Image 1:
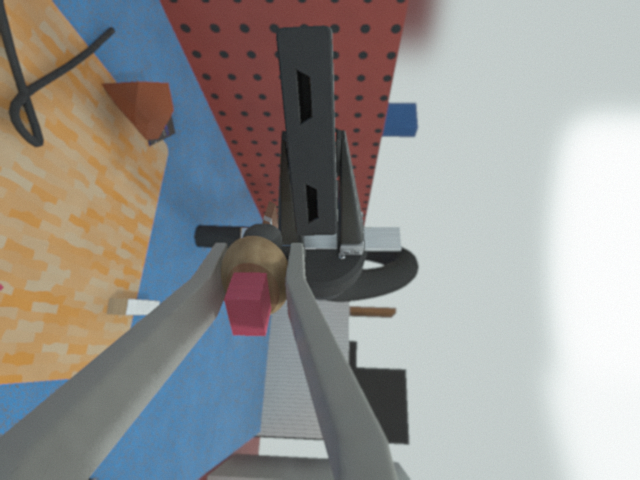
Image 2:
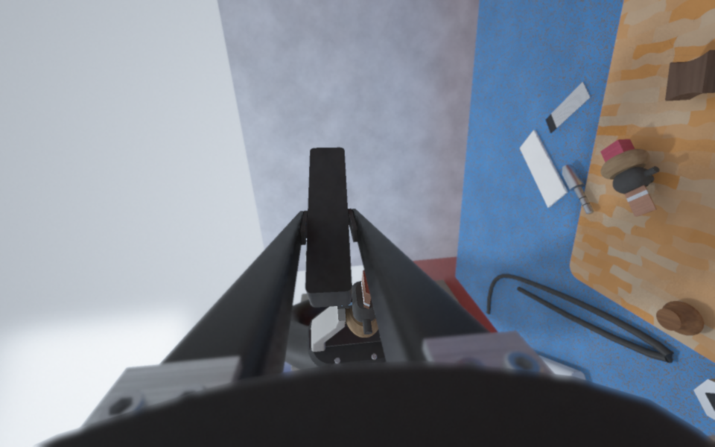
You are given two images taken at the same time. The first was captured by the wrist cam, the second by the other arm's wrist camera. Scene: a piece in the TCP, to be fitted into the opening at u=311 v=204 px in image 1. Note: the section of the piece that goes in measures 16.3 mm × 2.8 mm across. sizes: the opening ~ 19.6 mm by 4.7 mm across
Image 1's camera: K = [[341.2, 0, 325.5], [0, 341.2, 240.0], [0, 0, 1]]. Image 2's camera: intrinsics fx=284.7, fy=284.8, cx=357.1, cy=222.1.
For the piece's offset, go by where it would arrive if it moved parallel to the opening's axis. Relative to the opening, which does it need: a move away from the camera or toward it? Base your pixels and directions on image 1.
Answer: toward

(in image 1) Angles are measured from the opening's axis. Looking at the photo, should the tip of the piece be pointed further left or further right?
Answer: It should be pointed further right.

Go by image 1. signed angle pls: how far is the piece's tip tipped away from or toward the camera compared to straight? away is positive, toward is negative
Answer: -4°

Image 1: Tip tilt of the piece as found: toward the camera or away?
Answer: As found, the tip is tilted 4° toward the camera.

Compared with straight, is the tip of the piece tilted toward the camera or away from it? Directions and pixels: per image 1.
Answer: The tip is tilted 4° toward the camera.

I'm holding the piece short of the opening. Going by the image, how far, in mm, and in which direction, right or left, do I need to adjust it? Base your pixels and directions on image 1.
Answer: 15.7 mm, right
